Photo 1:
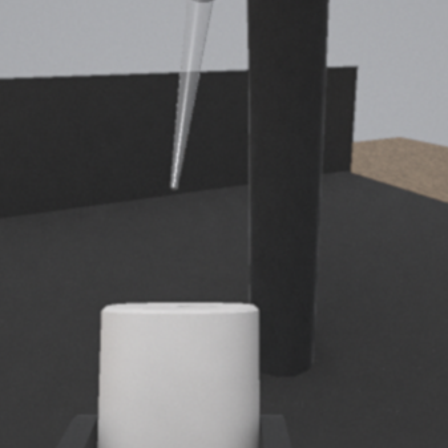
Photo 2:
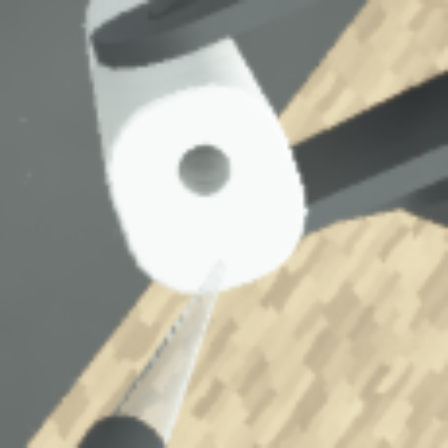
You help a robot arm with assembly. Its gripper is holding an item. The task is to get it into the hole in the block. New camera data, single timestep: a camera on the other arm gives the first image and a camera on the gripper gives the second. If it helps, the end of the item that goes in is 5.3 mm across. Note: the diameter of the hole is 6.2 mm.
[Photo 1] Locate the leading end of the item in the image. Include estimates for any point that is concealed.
[173, 188]
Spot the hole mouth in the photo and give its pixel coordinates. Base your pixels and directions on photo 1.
[197, 306]
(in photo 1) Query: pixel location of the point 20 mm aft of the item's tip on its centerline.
[187, 87]
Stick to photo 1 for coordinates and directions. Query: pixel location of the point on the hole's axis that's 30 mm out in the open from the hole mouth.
[198, 119]
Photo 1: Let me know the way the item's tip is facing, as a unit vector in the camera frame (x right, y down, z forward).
[-0.09, 0.91, -0.40]
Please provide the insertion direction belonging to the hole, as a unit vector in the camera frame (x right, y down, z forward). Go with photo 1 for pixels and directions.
[0.00, 0.99, -0.14]
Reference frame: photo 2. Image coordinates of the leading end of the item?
[221, 265]
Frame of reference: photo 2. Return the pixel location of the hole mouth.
[204, 170]
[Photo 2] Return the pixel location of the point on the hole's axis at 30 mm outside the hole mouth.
[237, 264]
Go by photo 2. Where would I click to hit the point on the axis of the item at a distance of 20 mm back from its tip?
[183, 341]
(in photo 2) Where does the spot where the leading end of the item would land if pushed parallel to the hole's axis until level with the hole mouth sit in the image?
[202, 207]
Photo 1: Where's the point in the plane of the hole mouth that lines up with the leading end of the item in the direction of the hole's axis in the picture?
[172, 305]
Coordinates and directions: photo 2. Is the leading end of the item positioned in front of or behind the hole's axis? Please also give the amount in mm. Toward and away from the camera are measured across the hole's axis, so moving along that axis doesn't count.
4.0 mm behind
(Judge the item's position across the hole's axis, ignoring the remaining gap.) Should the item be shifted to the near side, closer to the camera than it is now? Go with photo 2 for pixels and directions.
Yes
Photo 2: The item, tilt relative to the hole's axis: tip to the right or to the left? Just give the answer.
Right
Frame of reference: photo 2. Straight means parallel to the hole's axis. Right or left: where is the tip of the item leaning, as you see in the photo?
right
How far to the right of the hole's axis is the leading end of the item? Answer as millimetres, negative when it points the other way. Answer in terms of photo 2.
-1.6
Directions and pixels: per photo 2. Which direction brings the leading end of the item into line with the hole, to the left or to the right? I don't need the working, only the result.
Right
